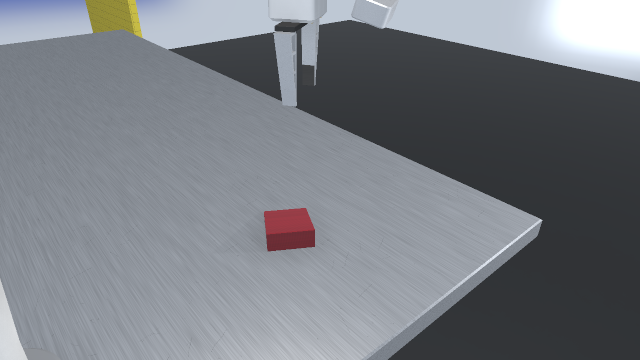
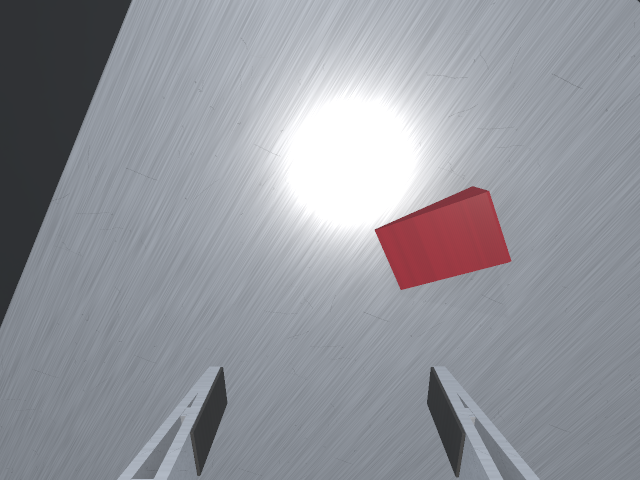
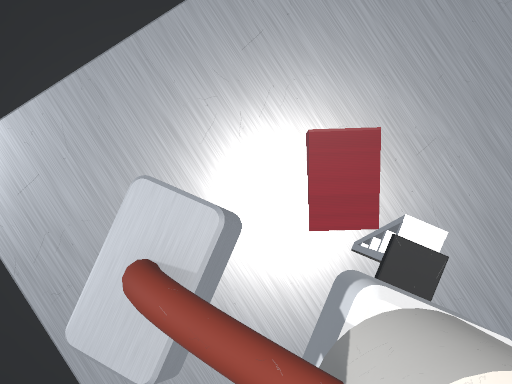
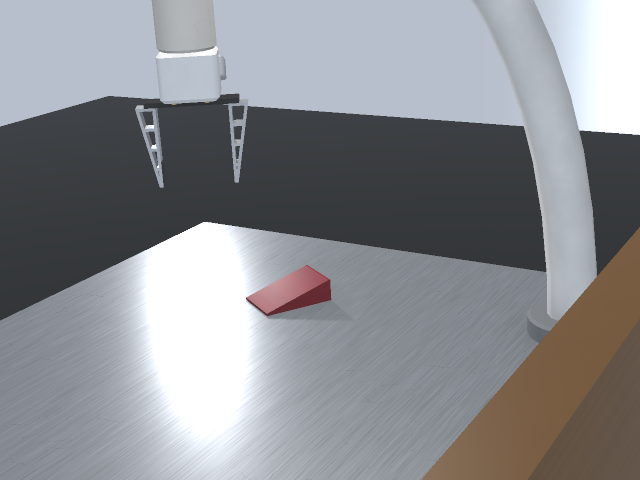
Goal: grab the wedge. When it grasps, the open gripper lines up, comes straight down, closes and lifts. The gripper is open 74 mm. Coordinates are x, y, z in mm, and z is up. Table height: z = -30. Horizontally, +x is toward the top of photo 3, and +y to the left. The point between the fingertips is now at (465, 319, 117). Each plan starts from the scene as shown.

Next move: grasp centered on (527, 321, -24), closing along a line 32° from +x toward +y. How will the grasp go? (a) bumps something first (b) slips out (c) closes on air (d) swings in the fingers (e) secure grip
b

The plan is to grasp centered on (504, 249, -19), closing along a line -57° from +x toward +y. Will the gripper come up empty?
Yes

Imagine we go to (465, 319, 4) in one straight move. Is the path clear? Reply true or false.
true
